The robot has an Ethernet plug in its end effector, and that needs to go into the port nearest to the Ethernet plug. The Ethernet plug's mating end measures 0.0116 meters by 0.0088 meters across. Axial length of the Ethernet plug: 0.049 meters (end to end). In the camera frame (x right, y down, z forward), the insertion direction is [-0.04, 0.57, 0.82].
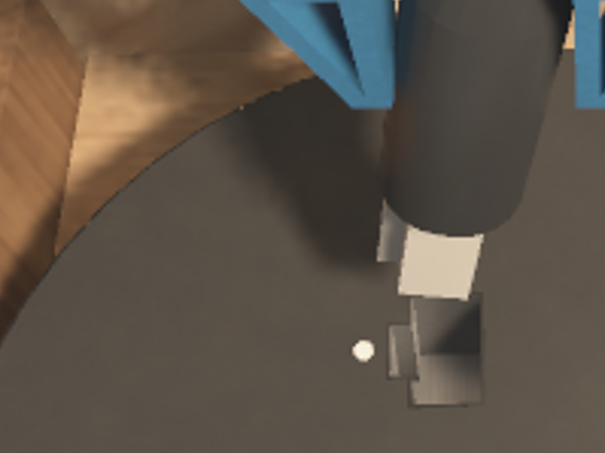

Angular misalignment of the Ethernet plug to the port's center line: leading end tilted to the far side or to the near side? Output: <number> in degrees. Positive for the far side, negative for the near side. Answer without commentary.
-1
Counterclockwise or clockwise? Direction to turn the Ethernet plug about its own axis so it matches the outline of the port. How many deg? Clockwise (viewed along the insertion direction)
Counterclockwise, 3°
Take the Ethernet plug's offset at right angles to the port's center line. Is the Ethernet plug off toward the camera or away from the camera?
away from the camera
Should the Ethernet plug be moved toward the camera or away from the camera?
toward the camera
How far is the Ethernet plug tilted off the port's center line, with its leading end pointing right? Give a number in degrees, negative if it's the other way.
-8
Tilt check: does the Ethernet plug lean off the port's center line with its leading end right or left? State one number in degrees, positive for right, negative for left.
-8
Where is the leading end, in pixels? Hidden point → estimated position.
[436, 244]
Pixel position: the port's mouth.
[446, 349]
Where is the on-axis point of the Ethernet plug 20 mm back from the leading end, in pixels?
[459, 129]
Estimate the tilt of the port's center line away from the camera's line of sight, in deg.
25°
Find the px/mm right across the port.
9.5
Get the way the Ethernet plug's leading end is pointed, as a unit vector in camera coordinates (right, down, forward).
[-0.18, 0.59, 0.79]
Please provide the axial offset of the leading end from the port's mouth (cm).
1.9 cm
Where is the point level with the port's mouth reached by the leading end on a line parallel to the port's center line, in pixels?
[444, 328]
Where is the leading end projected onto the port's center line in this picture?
[438, 266]
